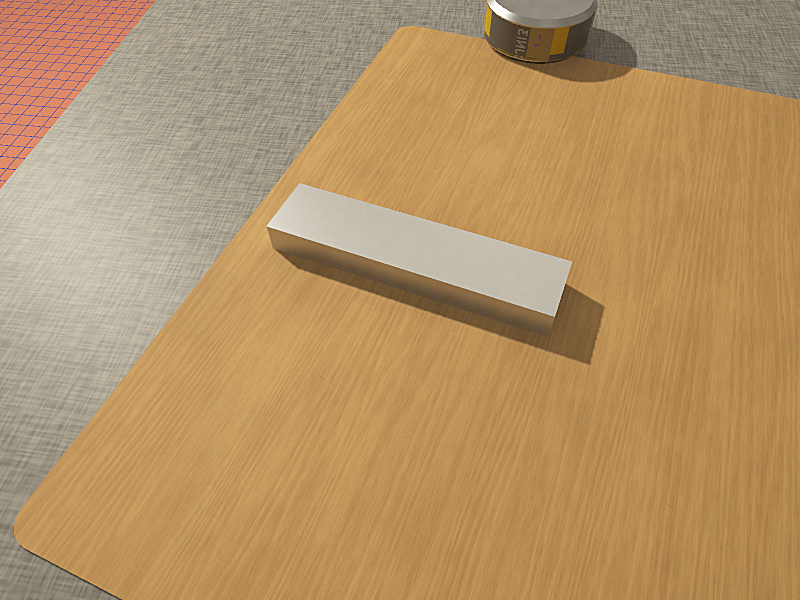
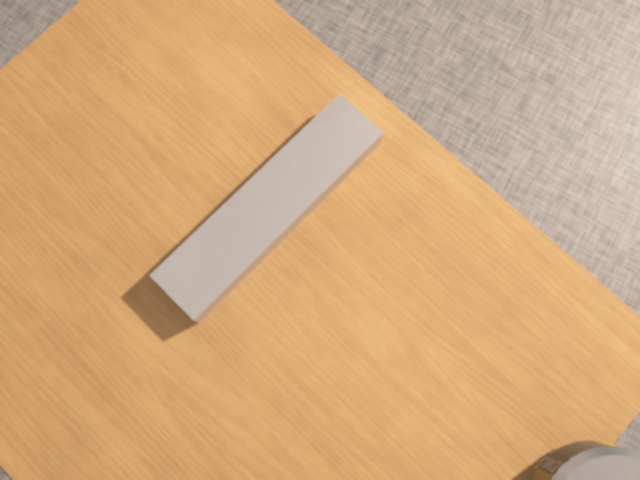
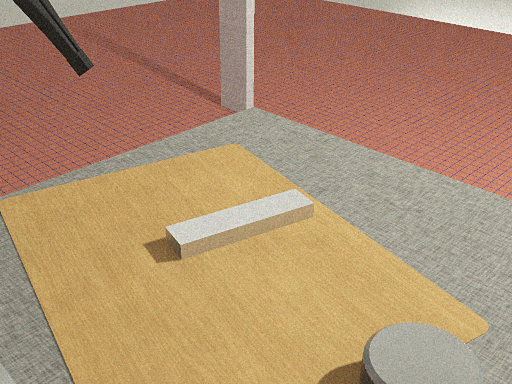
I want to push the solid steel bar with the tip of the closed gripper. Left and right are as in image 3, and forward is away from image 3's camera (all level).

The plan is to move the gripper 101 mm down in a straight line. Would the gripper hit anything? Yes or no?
No
